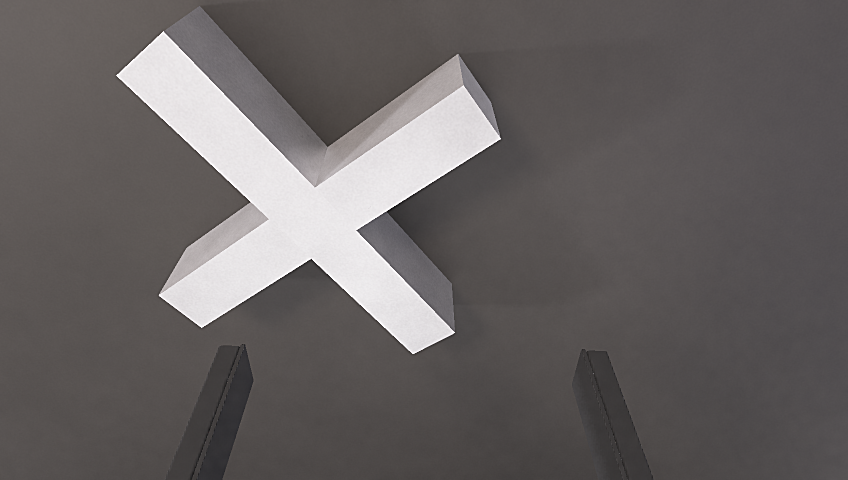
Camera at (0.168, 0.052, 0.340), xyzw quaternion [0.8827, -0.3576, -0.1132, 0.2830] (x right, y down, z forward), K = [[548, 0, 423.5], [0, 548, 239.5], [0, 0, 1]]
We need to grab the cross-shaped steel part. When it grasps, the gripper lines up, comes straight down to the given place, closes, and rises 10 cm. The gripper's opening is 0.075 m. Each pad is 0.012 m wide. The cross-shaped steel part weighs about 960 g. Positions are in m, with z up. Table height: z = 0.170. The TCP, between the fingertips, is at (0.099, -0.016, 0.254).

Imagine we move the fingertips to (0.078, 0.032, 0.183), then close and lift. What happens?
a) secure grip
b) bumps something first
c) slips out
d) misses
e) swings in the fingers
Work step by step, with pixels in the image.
Open fingertips: (139, 146) and (379, 150)
Their height above the table: 0.013 m
Way in: a finger hits the cross-shaped steel part at (378, 154).
Answer: b
